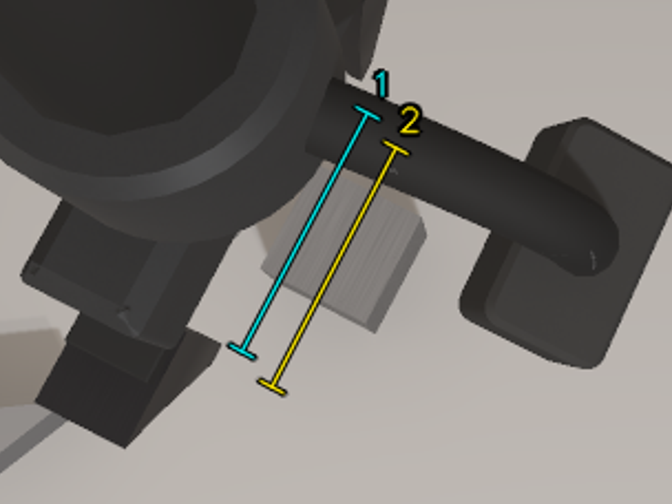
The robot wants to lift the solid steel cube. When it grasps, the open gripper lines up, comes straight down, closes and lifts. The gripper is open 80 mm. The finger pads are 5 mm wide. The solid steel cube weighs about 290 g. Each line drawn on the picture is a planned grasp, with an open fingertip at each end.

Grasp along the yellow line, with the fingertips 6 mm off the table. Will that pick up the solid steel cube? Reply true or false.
true
